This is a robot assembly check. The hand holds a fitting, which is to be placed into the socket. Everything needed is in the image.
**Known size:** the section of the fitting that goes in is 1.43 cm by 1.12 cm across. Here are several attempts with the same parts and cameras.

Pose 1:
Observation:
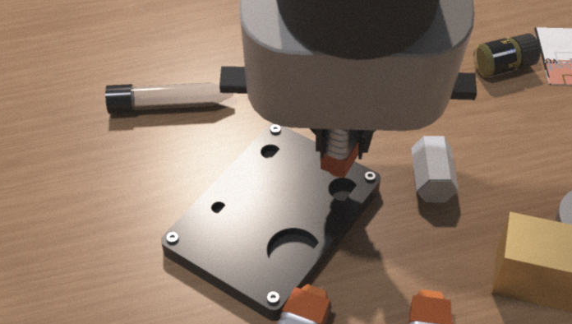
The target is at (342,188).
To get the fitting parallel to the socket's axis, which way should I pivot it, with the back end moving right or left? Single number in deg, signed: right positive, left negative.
0
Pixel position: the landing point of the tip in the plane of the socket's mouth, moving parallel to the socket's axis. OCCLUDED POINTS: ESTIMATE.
(337,185)

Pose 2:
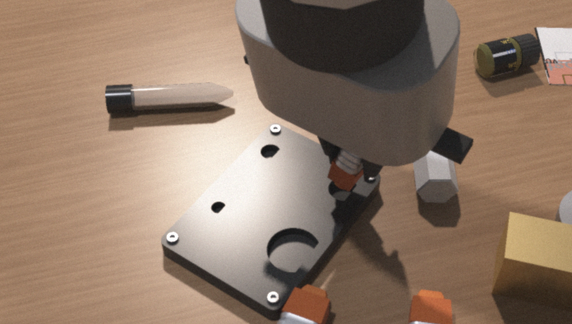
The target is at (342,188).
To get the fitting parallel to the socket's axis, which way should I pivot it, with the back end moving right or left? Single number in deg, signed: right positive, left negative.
-12
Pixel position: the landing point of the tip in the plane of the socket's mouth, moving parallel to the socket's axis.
(343,189)

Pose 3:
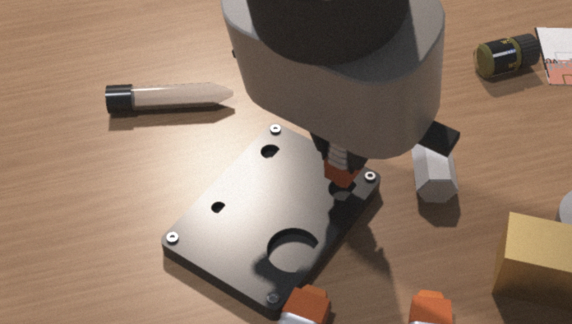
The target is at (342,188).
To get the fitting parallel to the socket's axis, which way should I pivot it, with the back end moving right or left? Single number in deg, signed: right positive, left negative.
0
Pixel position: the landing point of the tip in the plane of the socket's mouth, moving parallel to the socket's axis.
(342,188)

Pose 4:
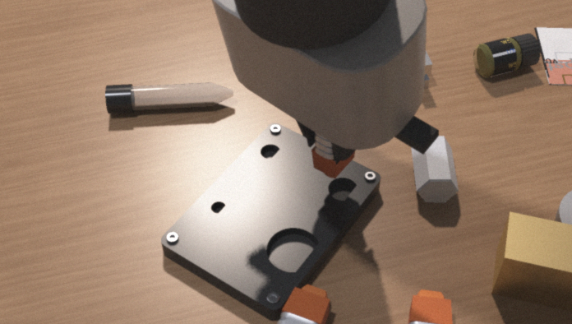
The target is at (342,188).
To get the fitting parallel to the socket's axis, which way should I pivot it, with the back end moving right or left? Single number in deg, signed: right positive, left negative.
3
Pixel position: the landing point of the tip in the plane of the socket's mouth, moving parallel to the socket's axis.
(333,184)

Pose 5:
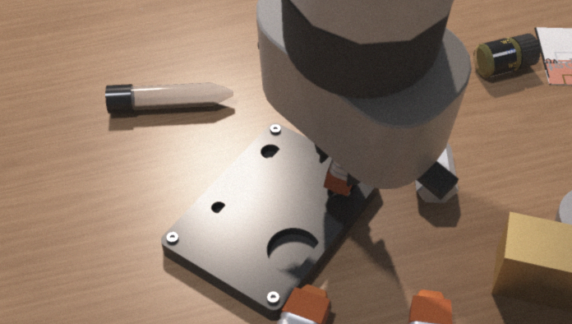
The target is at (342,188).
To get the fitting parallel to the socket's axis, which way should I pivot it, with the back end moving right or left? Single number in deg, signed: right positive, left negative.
-9
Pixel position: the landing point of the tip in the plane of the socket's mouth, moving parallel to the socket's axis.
(337,186)

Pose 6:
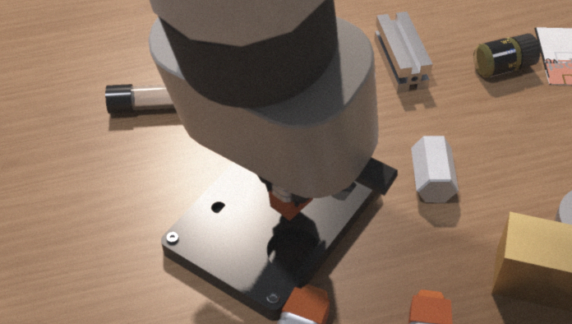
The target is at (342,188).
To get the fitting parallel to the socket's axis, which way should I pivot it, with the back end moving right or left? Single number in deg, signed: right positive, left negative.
0
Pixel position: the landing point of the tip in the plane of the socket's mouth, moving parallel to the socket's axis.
(291,213)

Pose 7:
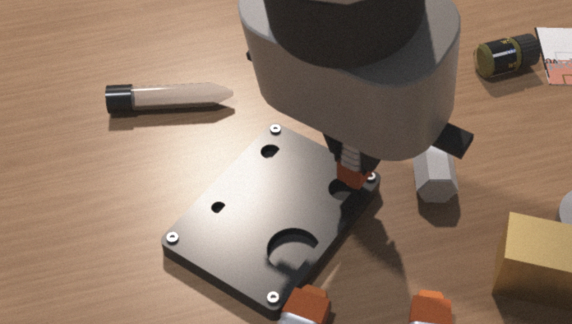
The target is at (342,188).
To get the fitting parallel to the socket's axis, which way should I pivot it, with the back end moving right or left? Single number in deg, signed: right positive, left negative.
0
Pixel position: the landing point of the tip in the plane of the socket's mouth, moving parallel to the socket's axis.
(355,186)

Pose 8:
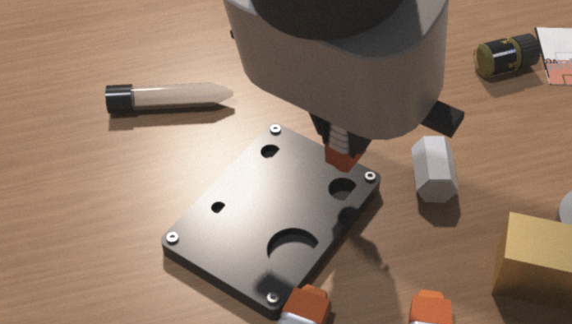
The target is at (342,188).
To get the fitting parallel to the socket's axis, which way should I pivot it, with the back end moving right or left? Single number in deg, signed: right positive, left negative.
0
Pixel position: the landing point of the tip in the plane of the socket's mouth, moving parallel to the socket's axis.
(342,188)
